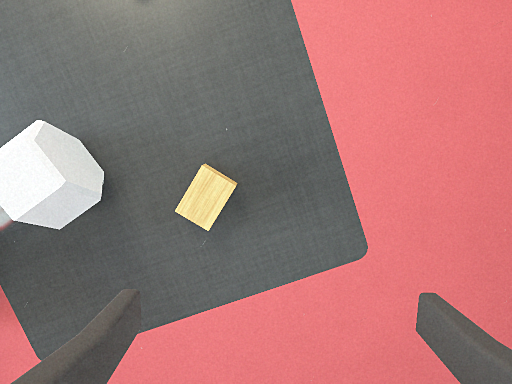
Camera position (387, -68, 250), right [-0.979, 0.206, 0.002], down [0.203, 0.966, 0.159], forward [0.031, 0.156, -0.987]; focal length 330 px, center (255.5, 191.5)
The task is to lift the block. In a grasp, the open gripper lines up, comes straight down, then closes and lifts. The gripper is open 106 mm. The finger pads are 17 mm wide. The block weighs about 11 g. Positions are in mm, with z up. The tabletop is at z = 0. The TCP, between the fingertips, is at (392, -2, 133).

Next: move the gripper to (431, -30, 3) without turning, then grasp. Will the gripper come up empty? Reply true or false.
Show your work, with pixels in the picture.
Open fingertips: (140, 199) and (279, 201)
Their height above the table: 3 mm
Way in: clear.
The fingers overlap it by 13 mm from their tips.
Width at the pads: 38 mm
Once gripped, the pads press on it about 5° from head-on.
Weight: about 11 g
Center of mass: (206, 196), 5 mm horizontally from the middle of where it's gripped
The pads can hold that.
Answer: false
